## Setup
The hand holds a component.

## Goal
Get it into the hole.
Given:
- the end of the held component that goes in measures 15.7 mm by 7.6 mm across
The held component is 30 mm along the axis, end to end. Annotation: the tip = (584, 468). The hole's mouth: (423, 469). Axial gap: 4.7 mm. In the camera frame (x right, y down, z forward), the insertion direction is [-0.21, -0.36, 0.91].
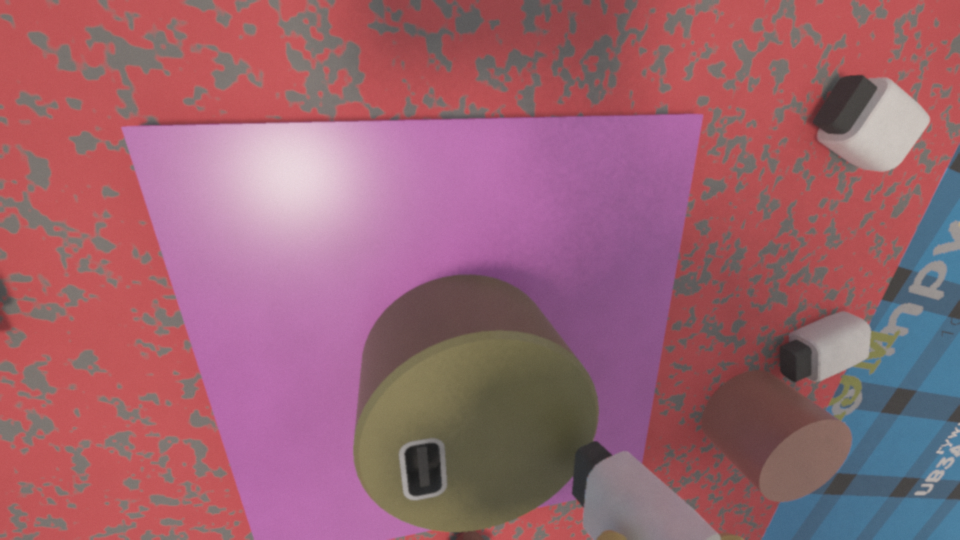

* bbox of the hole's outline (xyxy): [403, 440, 442, 498]
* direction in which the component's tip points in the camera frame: [-0.46, -0.30, 0.83]
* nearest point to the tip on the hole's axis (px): (425, 486)
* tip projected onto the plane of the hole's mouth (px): (576, 453)
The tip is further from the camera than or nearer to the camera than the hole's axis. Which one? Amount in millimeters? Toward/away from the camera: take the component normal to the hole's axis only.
further, 13.6 mm
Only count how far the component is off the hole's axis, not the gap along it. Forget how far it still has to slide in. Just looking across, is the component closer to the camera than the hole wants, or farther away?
farther away
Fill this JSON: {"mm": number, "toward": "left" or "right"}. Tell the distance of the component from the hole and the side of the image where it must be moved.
{"mm": 37.6, "toward": "left"}
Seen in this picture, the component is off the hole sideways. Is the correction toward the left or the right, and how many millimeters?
Toward the left, 37.6 mm
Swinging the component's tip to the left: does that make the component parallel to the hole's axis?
no
